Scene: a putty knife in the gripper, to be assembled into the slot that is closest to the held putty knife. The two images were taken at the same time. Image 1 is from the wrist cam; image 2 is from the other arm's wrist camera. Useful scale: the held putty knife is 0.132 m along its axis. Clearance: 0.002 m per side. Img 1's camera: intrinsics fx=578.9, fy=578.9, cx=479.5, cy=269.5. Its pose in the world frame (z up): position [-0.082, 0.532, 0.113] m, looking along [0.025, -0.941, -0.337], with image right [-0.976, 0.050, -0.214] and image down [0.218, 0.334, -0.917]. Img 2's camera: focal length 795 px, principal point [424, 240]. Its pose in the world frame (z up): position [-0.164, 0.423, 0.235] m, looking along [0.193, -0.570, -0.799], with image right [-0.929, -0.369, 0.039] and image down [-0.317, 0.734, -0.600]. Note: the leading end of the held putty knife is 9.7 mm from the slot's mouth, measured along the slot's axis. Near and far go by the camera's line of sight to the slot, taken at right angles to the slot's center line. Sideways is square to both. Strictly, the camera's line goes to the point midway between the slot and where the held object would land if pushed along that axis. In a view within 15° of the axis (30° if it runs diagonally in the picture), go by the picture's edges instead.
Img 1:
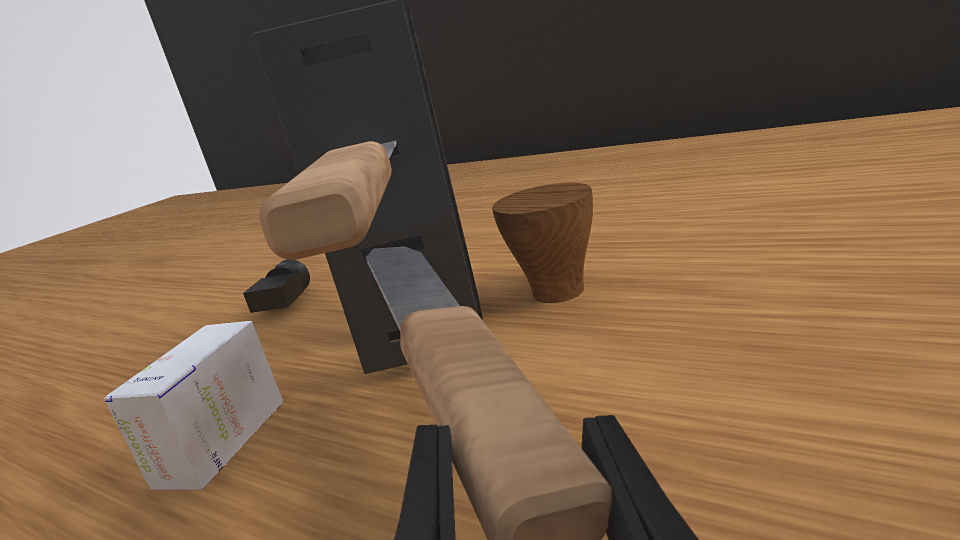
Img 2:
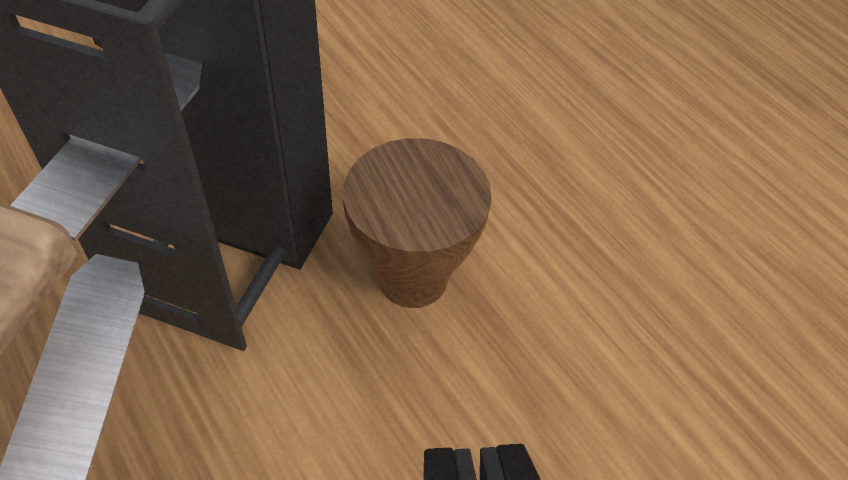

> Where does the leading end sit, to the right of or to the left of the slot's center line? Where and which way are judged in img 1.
Left
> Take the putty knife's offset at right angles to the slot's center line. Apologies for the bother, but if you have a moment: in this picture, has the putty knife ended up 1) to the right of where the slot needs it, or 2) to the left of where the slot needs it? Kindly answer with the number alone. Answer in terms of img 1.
2
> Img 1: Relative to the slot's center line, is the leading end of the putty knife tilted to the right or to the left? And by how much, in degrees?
16 deg left
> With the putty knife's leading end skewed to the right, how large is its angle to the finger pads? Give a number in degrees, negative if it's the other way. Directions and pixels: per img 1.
-15
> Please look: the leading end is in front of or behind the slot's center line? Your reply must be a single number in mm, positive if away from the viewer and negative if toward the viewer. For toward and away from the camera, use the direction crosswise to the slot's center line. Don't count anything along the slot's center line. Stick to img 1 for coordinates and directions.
-2.9
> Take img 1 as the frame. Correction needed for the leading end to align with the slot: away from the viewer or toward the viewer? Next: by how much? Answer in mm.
2.9 mm away
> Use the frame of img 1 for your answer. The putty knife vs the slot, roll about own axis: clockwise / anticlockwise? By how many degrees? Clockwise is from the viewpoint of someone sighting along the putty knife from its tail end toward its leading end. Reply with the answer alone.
15 deg clockwise
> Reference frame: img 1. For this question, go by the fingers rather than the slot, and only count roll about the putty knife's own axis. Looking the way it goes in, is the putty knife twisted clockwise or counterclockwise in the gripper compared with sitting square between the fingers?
It's twisted clockwise in the gripper.
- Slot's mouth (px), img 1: [392, 248]
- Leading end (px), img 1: [389, 248]
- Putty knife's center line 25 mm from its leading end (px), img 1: [405, 275]
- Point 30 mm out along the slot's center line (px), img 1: [386, 276]
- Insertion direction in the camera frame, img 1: [-0.07, -0.33, 0.94]
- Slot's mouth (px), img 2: [139, 238]
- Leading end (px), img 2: [117, 258]
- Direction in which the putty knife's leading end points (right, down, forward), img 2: [0.10, -0.86, 0.50]
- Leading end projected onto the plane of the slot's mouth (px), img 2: [137, 232]
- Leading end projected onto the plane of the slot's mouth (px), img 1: [391, 240]
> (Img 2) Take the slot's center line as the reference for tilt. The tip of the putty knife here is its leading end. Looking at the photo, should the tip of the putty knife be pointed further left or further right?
It should be pointed further right.
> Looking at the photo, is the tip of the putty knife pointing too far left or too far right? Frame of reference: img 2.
It's pointing too far left.
